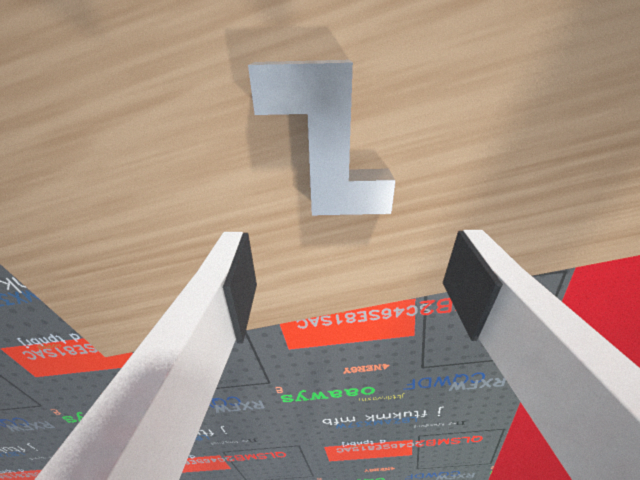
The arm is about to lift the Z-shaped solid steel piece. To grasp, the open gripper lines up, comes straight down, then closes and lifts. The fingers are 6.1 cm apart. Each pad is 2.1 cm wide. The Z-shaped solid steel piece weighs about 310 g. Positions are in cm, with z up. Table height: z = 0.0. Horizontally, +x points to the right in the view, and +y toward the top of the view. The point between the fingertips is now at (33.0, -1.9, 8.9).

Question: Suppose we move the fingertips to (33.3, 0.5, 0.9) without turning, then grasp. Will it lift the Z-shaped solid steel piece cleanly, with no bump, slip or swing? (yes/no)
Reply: no

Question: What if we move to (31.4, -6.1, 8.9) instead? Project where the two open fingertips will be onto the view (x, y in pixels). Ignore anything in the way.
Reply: (225, 343) and (382, 342)

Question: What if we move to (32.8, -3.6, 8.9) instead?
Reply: (254, 297) and (432, 295)

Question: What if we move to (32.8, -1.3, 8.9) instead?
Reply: (245, 244) and (448, 242)

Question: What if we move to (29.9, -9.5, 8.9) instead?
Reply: (205, 391) and (340, 390)

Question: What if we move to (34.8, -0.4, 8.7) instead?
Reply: (312, 214) and (525, 212)

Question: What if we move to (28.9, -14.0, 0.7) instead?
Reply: (237, 318) and (318, 318)

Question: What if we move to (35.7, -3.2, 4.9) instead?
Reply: (333, 226) and (470, 225)
